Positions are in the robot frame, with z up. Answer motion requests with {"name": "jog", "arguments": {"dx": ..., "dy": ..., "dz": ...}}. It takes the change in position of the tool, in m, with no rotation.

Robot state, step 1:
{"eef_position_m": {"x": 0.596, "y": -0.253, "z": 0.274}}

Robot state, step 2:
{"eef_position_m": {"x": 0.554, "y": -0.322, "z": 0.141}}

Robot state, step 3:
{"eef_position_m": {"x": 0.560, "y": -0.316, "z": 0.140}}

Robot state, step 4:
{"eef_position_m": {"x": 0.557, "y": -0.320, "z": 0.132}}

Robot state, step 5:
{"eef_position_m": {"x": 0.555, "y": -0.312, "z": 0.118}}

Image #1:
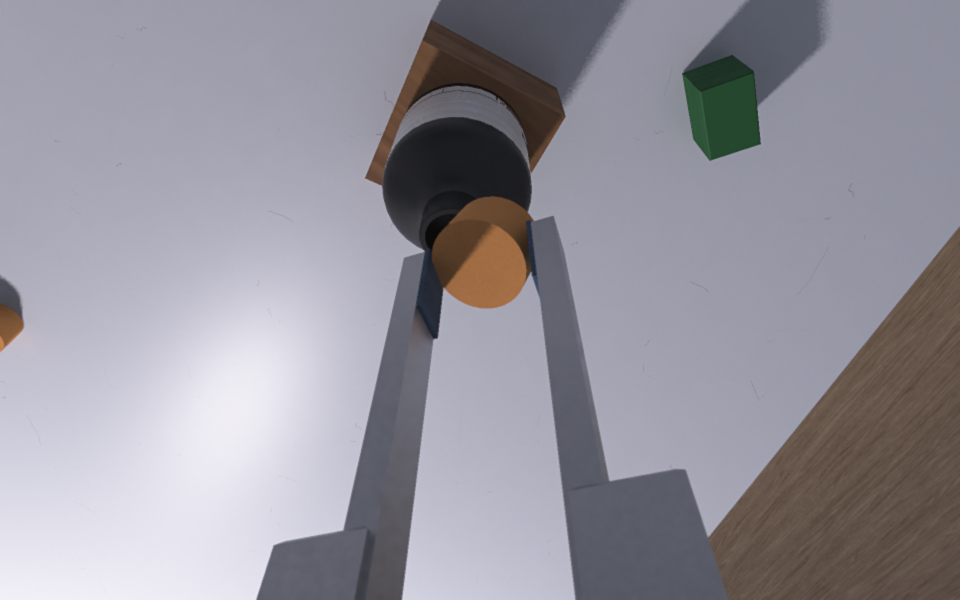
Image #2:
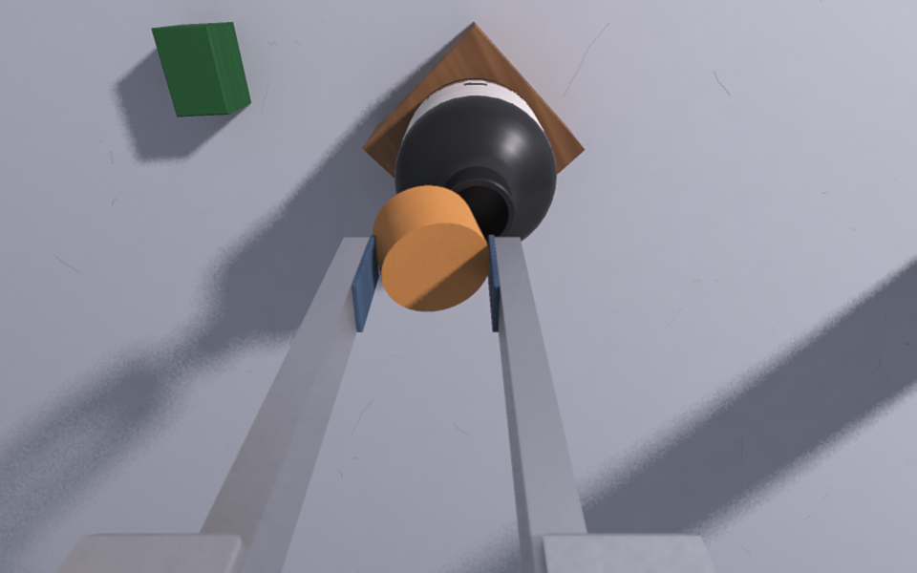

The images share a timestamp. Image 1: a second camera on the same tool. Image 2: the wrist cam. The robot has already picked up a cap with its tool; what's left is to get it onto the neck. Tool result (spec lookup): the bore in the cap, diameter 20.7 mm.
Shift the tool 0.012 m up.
{"name": "jog", "arguments": {"dx": 0.000, "dy": 0.000, "dz": 0.012}}
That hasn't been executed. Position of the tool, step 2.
{"x": 0.554, "y": -0.322, "z": 0.141}
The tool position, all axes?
{"x": 0.555, "y": -0.312, "z": 0.118}
